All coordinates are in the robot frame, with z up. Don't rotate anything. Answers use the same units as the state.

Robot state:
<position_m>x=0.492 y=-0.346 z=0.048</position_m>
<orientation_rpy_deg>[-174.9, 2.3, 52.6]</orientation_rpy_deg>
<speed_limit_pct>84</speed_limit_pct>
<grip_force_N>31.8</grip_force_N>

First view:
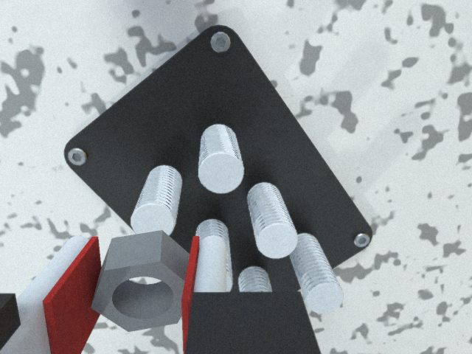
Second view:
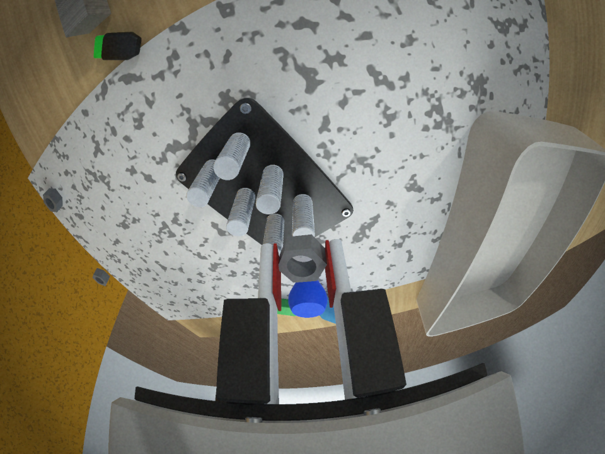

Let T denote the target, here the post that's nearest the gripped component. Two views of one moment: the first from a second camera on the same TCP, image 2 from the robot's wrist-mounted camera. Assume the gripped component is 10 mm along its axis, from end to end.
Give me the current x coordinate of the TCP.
0.492 m
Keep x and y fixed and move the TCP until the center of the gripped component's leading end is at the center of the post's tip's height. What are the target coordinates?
x=0.492 y=-0.346 z=0.034
